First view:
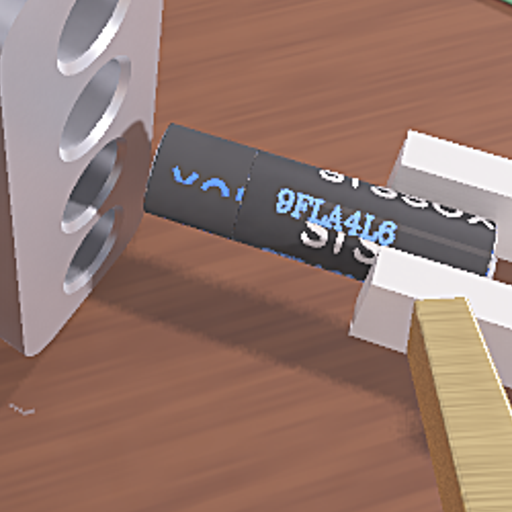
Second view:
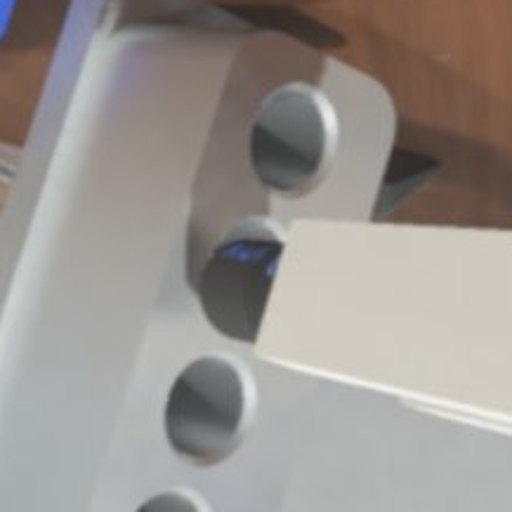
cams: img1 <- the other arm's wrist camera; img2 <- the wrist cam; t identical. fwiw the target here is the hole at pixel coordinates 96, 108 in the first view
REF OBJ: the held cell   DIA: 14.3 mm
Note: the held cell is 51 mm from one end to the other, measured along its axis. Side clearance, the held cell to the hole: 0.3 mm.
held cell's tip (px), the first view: [156, 166]
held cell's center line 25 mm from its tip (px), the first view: [315, 216]
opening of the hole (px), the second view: [210, 408]
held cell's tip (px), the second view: [244, 289]
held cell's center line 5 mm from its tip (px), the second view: [260, 292]
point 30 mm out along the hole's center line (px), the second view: [360, 462]
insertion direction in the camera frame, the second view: [-0.55, -0.11, 0.83]
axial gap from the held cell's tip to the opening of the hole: 6.7 mm
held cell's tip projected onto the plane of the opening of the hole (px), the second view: [213, 281]
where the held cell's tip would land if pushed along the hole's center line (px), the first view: [121, 145]

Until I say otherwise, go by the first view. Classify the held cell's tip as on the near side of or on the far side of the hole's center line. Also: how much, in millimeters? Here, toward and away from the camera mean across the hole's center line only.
far side, 18.5 mm

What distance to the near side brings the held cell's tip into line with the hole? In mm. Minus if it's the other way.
18.5

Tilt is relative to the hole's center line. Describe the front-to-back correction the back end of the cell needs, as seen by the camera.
Leaning toward the camera

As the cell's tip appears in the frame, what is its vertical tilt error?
Tip tilted down

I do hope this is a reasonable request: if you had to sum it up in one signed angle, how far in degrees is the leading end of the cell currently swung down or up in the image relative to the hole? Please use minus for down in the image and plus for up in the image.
-14°

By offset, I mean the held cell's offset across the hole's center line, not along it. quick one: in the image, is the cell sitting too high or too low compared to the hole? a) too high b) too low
b

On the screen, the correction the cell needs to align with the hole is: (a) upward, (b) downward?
(a) upward

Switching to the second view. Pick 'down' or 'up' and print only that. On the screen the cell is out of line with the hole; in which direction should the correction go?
down

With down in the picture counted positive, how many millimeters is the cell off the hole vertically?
-17.6 mm
